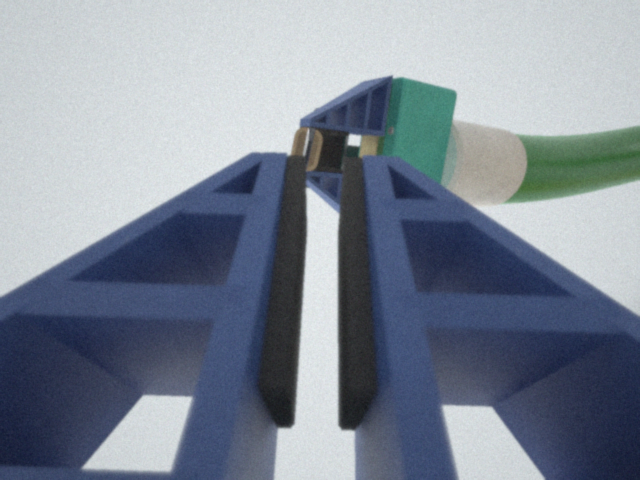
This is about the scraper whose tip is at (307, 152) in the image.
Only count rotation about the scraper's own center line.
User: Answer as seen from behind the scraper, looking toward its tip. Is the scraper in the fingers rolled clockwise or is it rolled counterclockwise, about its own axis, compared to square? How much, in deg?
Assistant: counterclockwise, 7°
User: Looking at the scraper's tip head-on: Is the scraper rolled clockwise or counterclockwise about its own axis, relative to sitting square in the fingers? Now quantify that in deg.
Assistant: clockwise, 7°
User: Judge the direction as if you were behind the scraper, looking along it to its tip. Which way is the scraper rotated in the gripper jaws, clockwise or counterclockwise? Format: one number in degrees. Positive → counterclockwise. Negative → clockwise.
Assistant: +7
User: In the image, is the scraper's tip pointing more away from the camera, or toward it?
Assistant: toward
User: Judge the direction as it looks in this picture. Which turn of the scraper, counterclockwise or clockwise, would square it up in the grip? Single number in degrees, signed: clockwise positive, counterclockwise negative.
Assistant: -7
